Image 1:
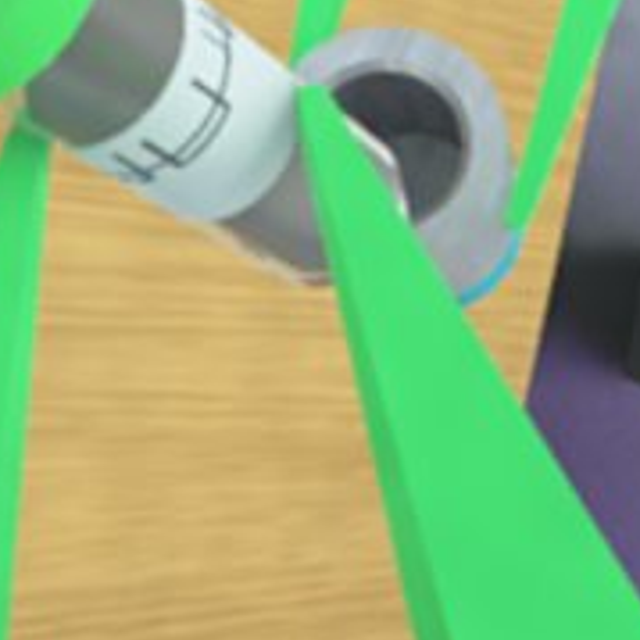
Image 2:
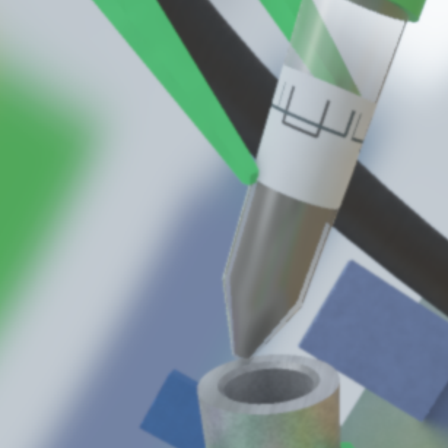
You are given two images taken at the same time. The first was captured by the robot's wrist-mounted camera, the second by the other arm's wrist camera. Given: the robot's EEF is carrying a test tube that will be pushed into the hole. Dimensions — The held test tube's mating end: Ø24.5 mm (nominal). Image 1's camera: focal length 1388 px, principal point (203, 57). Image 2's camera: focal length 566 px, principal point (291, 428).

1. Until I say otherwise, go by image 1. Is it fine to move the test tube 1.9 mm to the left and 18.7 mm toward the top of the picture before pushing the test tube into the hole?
No. Tilt the test tube's tail end 19.6° to the right and 10.5° toward the bottom of the picture, pivoting on its tip. Then make that move, and push it straight in.
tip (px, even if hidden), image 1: (396, 254)
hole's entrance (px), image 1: (381, 143)
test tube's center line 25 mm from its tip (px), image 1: (317, 200)
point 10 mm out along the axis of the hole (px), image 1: (372, 128)
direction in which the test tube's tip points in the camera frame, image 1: [0.56, 0.42, 0.71]
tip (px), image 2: (241, 356)
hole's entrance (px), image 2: (268, 381)
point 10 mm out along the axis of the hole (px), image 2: (266, 348)
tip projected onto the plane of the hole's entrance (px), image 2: (242, 360)
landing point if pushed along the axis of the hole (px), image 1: (397, 256)
